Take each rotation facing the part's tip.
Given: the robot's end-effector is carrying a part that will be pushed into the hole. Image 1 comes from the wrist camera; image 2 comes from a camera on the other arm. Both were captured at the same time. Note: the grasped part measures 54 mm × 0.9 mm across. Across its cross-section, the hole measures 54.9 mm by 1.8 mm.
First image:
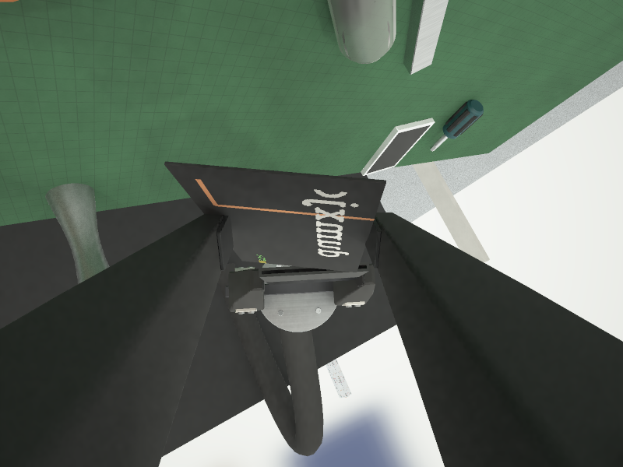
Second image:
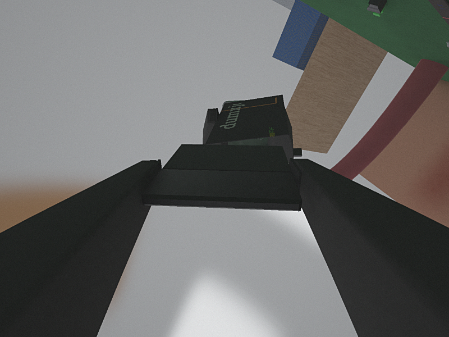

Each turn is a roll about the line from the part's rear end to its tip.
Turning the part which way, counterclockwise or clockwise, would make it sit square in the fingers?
clockwise
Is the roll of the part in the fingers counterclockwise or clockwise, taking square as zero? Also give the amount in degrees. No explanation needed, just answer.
counterclockwise, 7.9°
